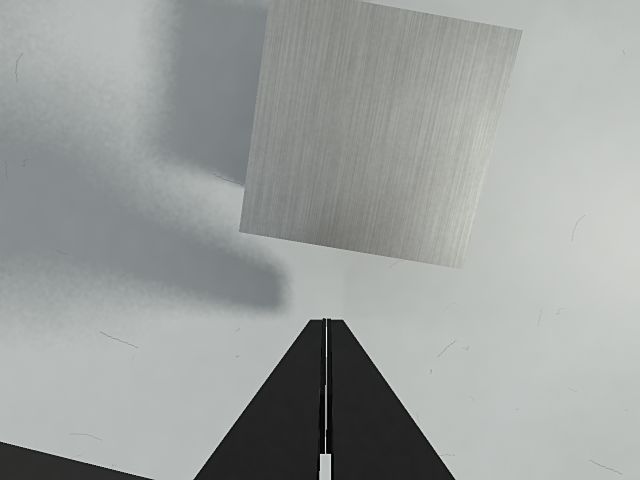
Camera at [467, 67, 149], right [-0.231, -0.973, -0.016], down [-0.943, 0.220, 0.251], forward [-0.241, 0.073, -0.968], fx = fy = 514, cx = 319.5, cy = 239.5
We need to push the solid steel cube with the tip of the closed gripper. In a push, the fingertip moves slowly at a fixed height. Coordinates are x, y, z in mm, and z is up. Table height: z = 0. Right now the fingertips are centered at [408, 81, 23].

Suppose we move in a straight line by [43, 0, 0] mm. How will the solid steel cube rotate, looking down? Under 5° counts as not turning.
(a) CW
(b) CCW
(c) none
a

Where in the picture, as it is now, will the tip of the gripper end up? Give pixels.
[288, 187]

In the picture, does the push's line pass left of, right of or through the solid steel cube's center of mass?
Left of it
